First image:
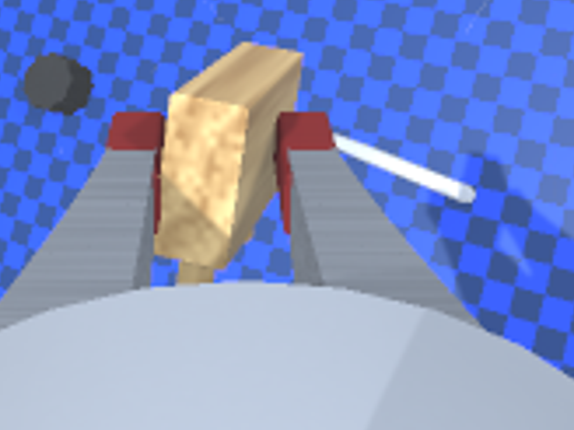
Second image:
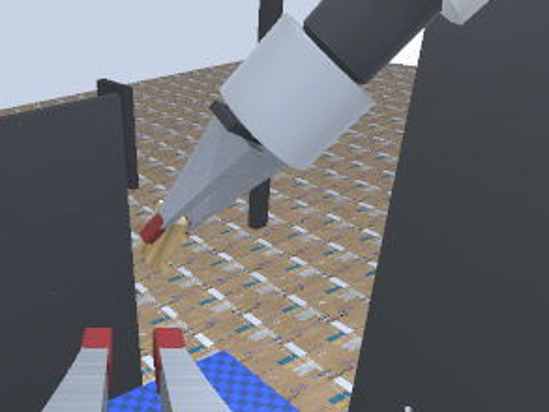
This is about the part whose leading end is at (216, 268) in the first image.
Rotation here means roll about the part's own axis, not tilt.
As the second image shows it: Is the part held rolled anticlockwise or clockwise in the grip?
anticlockwise
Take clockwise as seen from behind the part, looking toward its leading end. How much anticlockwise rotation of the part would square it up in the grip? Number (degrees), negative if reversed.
16
